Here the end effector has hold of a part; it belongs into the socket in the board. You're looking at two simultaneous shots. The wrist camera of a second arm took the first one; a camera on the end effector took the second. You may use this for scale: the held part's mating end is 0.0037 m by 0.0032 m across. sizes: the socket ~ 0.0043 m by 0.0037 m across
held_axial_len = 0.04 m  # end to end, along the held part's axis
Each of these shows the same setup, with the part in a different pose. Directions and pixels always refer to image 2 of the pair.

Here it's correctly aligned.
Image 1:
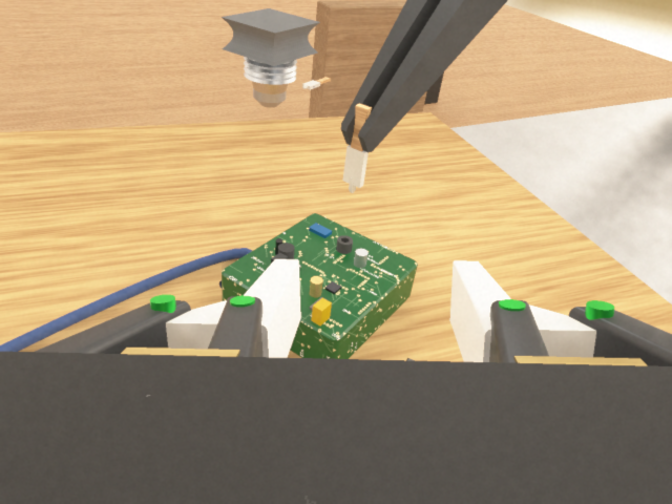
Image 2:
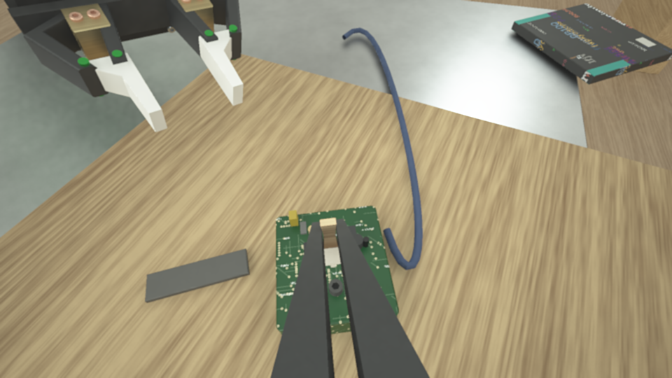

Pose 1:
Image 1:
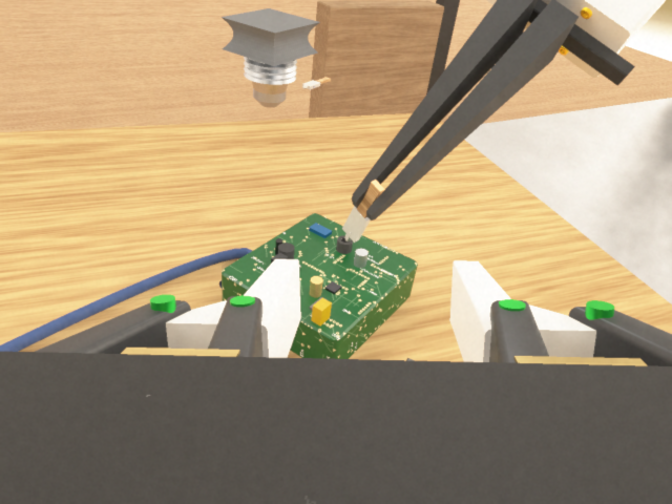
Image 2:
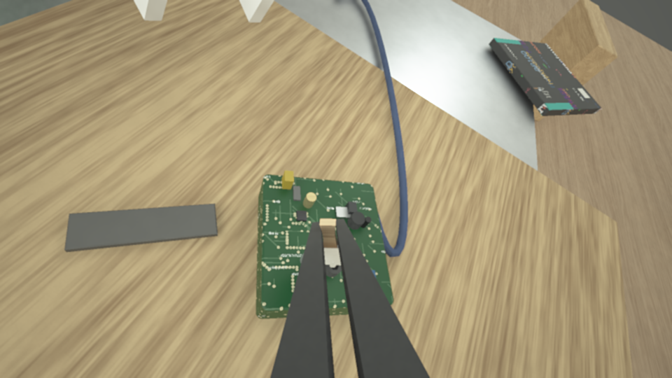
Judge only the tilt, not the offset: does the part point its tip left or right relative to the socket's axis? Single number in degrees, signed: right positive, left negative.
+21

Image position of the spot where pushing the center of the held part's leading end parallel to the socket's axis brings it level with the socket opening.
(332, 266)

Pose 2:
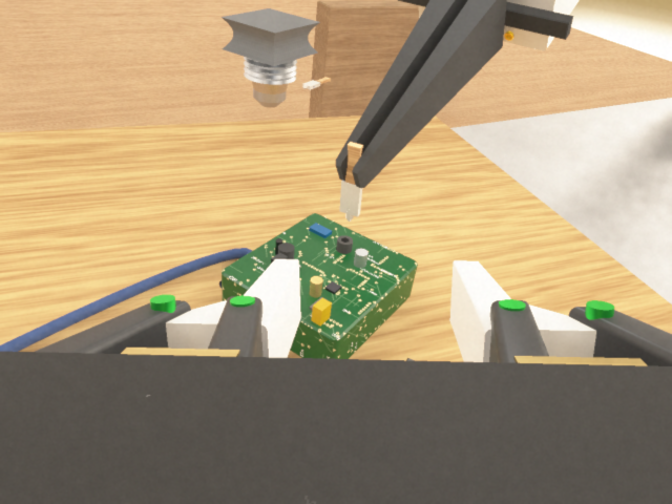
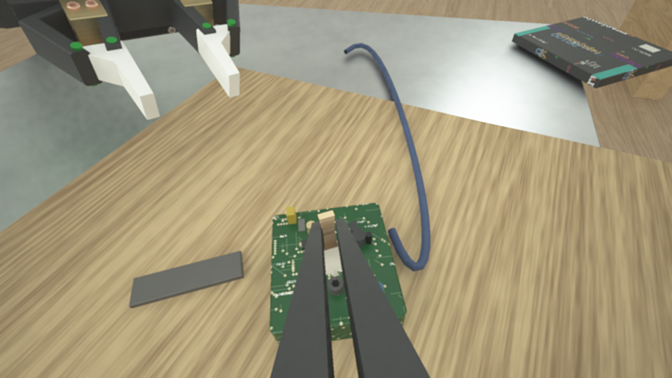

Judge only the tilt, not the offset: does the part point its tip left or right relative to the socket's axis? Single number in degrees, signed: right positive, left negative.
0

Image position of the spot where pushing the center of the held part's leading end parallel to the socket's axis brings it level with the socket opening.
(336, 285)

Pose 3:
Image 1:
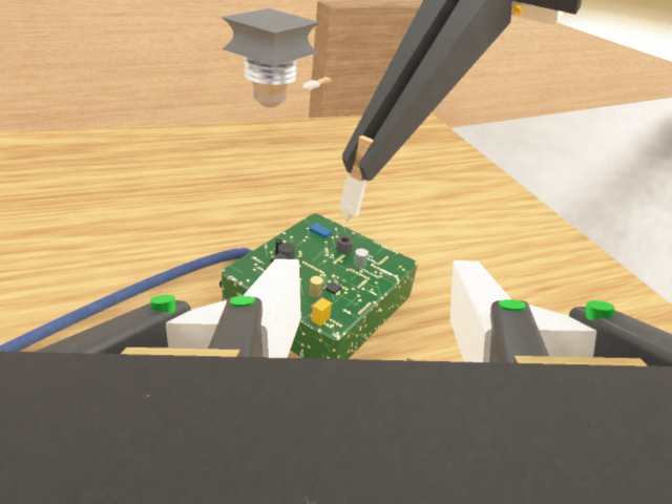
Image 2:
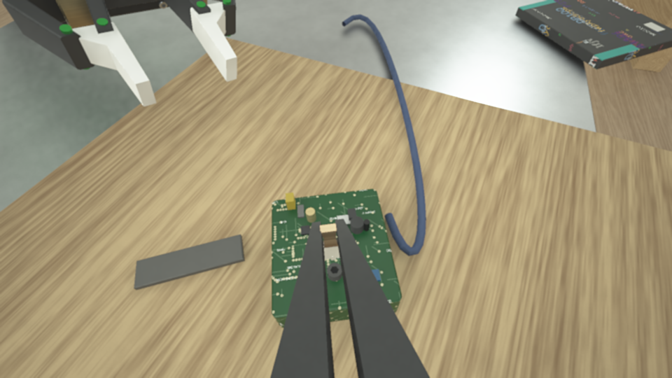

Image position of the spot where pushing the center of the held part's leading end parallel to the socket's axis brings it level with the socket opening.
(334, 267)
